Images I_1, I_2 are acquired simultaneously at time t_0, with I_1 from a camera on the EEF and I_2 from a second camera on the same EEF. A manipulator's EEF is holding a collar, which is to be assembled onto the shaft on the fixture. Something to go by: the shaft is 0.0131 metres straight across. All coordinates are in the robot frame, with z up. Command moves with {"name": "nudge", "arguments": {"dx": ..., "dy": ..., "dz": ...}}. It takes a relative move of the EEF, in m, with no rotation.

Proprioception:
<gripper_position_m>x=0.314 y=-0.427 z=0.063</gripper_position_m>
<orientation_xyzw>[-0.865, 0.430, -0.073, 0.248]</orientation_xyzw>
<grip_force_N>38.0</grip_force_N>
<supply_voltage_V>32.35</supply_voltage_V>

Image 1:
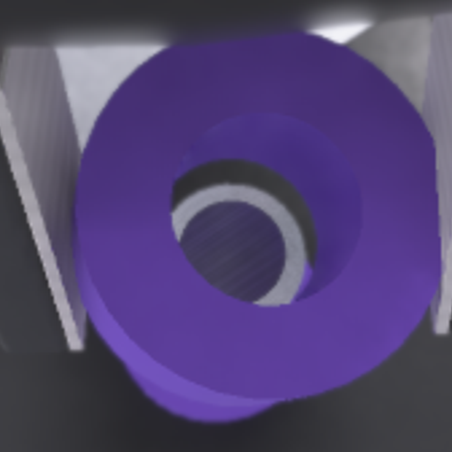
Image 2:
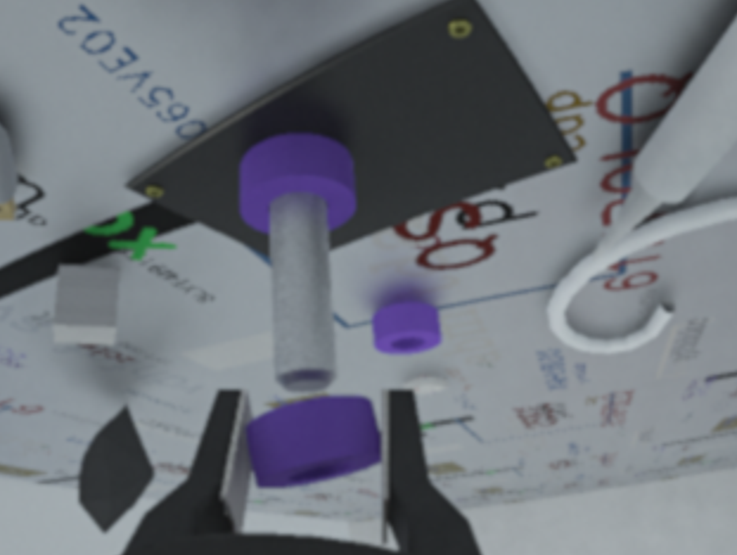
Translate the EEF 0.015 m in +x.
{"name": "nudge", "arguments": {"dx": 0.015, "dy": 0.000, "dz": 0.000}}
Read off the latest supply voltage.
32.35 V
